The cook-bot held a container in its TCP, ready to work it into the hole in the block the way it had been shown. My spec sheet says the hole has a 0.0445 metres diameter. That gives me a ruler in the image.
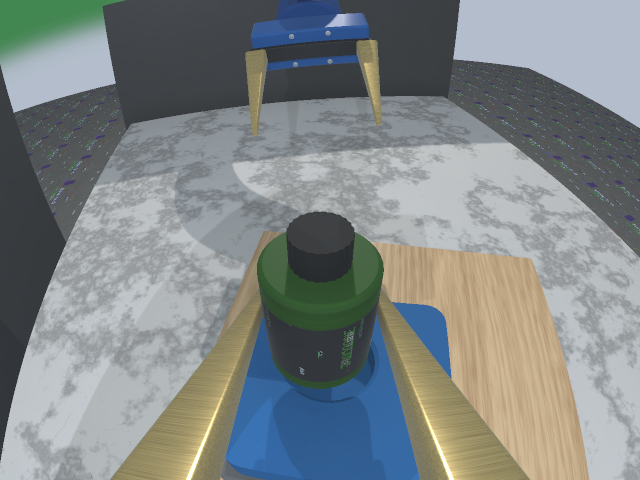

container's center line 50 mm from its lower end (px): (320, 266)
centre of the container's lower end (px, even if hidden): (319, 347)
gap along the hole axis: 17 mm
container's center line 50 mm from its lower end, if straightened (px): (319, 266)
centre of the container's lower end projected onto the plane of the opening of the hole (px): (319, 367)
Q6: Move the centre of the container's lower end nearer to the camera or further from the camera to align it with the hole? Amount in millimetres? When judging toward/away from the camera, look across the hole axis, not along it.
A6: further, 5 mm
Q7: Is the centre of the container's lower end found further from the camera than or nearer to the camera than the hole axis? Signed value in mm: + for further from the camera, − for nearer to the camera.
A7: -5
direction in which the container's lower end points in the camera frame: [0.00, 0.77, 0.64]
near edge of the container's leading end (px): (318, 386)
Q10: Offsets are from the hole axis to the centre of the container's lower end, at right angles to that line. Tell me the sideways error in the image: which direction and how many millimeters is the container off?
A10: Left, 5 mm
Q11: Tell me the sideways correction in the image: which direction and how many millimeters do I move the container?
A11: Right, 5 mm
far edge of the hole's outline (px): (330, 322)
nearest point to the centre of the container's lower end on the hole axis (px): (330, 338)
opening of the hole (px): (329, 358)
